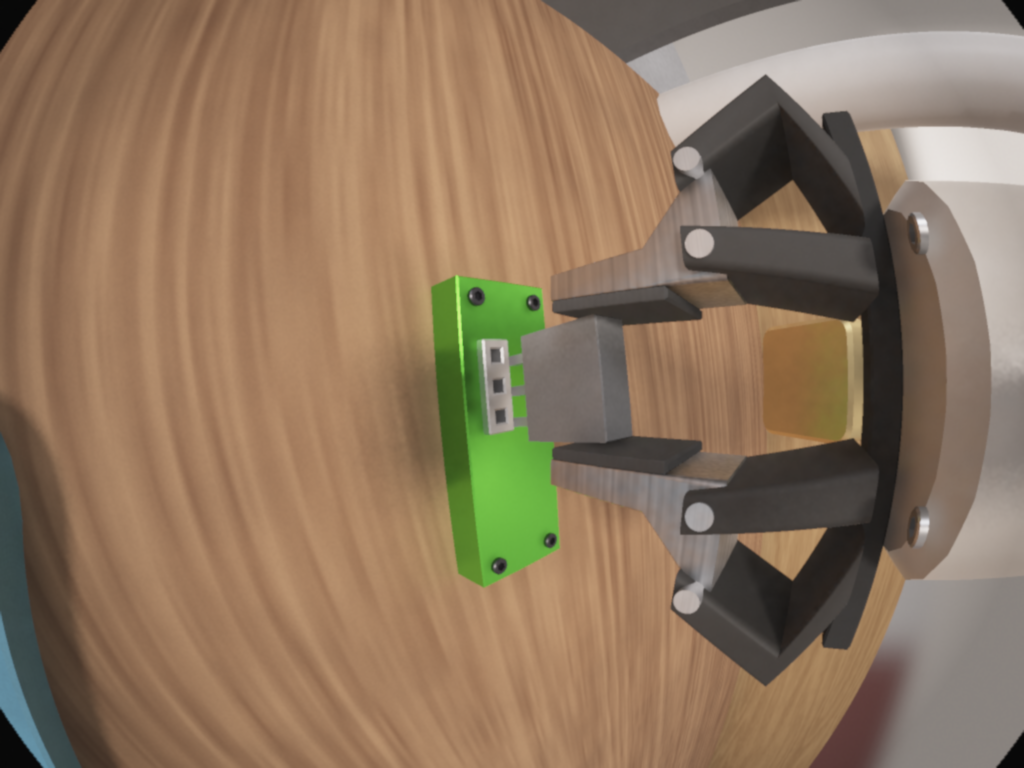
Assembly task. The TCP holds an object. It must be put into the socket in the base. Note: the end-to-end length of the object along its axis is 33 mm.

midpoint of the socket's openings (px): [499, 386]
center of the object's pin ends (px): [514, 391]
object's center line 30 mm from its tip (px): [602, 379]
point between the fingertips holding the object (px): [584, 380]
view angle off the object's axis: 37 degrees
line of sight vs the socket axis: 41 degrees
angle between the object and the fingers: 12 degrees
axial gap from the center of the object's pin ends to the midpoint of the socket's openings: 2 mm
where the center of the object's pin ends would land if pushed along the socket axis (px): [509, 391]
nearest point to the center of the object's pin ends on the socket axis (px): [504, 385]

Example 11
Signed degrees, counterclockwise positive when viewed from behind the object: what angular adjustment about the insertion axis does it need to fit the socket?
+3

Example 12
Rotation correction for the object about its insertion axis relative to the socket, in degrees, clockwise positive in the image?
-3

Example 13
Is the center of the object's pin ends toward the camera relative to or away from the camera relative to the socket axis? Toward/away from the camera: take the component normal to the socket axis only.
away

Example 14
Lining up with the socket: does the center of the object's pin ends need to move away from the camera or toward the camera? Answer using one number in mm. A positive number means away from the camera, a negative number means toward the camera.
-3

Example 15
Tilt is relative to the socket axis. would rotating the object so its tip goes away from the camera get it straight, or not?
no

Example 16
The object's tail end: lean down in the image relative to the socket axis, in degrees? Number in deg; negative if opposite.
-4

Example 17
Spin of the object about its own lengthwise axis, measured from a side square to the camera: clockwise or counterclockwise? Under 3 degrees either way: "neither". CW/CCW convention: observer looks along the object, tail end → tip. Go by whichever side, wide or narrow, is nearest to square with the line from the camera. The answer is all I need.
clockwise
